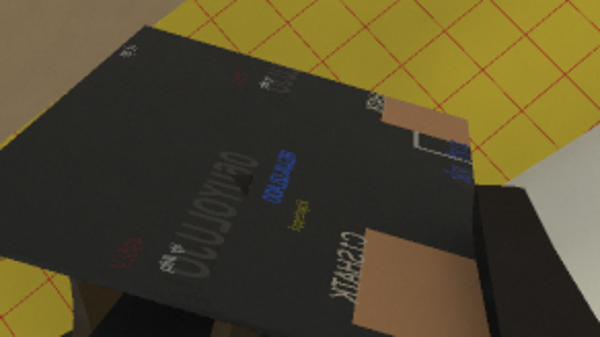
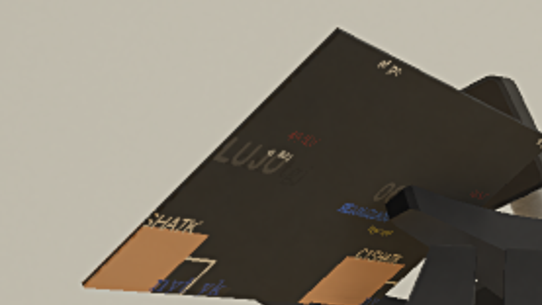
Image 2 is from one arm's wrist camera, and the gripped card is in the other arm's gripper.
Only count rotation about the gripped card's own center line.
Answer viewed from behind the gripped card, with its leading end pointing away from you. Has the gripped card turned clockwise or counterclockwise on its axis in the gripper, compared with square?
Clockwise
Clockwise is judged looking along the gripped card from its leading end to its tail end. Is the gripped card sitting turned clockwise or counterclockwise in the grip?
Counterclockwise
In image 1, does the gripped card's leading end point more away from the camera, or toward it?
Away
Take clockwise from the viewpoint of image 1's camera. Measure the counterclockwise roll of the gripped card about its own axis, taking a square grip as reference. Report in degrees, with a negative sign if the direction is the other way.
-14
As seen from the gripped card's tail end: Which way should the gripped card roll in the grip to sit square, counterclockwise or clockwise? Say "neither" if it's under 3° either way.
Counterclockwise
